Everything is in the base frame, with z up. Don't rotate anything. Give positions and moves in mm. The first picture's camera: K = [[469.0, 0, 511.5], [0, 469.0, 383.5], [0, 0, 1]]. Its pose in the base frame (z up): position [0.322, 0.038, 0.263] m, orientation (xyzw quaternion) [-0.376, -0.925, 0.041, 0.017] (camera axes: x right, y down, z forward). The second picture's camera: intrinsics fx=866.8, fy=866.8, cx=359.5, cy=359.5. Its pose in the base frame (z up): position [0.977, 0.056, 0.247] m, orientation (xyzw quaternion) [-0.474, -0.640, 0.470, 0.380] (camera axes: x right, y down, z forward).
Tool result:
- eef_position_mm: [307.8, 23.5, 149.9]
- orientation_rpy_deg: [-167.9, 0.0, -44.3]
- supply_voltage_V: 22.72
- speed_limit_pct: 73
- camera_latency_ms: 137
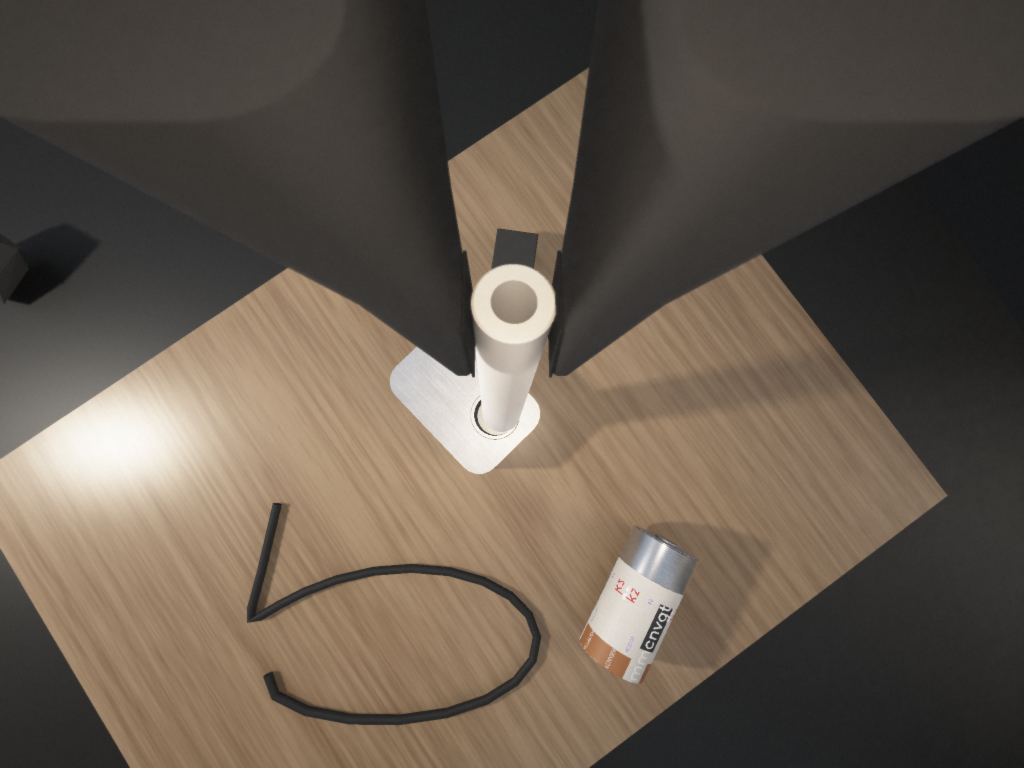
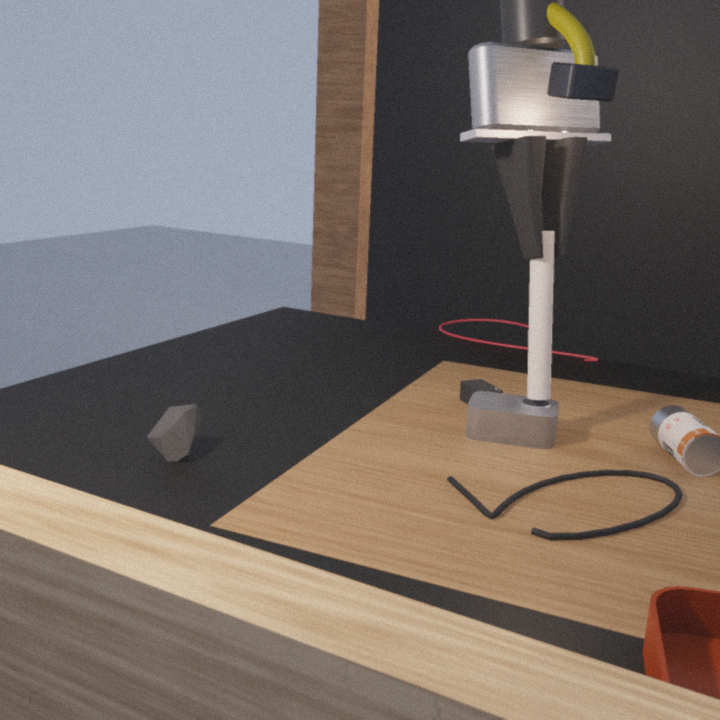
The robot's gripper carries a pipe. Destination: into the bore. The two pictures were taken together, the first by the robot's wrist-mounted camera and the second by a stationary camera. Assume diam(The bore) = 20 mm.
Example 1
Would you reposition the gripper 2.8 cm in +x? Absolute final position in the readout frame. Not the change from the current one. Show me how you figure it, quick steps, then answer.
Now at [307.8, 23.5, 149.9]
Move by [28.0, 0.0, 0.0]
x: 307.8 + 28.0 = 335.8
y: 23.5 + 0.0 = 23.5
z: 149.9 + 0.0 = 149.9
Answer: [335.8, 23.5, 149.9]
